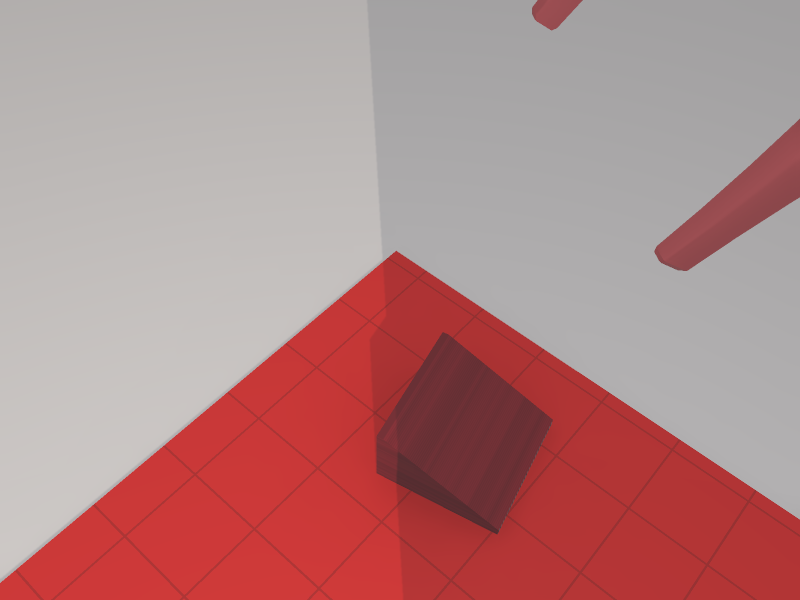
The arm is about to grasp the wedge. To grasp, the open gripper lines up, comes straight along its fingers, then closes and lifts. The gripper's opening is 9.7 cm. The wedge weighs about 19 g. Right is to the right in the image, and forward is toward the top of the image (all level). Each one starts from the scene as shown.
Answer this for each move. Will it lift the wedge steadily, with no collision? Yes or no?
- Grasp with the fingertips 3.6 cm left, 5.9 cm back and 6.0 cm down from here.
No
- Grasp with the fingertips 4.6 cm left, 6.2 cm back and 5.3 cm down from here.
No
